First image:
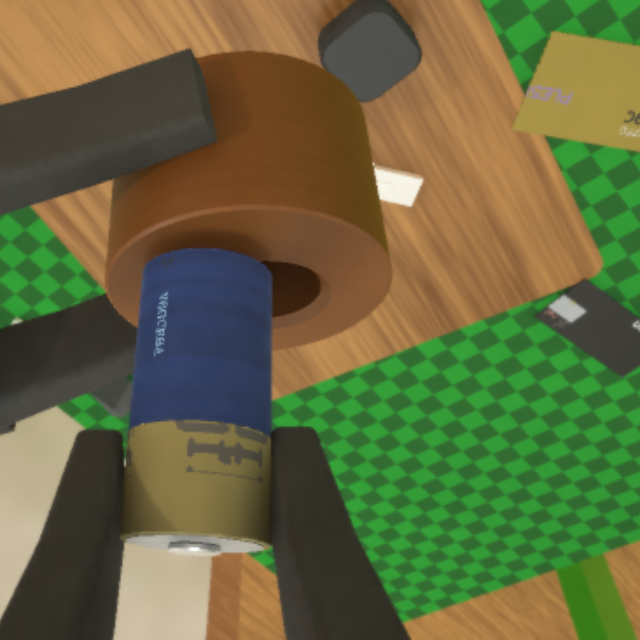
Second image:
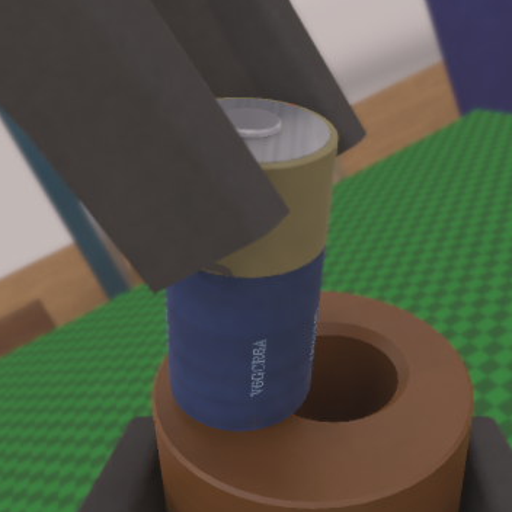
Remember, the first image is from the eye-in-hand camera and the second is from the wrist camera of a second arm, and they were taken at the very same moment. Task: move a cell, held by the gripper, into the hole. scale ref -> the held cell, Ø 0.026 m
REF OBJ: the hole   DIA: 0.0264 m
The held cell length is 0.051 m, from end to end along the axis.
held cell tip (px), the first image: x=207, y=275
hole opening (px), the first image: x=261, y=298
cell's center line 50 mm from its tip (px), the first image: x=194, y=544
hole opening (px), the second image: x=331, y=366
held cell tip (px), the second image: x=240, y=376
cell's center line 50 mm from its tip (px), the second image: x=249, y=127
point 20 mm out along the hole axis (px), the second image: x=333, y=279
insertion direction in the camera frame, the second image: [0.00, 0.90, 0.44]
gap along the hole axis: 2.7 mm
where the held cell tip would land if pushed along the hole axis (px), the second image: x=241, y=388
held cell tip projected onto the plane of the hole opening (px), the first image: x=207, y=264
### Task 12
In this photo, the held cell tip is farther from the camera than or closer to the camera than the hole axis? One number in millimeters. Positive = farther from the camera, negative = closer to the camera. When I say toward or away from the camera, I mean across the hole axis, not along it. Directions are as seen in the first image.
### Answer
-14.4
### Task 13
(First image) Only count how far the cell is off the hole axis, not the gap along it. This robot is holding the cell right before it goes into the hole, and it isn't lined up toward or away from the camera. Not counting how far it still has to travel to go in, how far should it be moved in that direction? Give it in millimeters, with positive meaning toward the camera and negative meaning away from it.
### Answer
-14.4 mm
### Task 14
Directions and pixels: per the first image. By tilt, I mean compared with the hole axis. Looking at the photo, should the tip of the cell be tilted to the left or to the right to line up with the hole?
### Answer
To the left.
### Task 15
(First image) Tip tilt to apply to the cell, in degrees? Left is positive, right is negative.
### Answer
+3.3°
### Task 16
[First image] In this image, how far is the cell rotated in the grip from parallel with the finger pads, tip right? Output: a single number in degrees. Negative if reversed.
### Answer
3.7
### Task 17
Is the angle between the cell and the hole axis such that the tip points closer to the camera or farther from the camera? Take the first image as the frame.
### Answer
closer
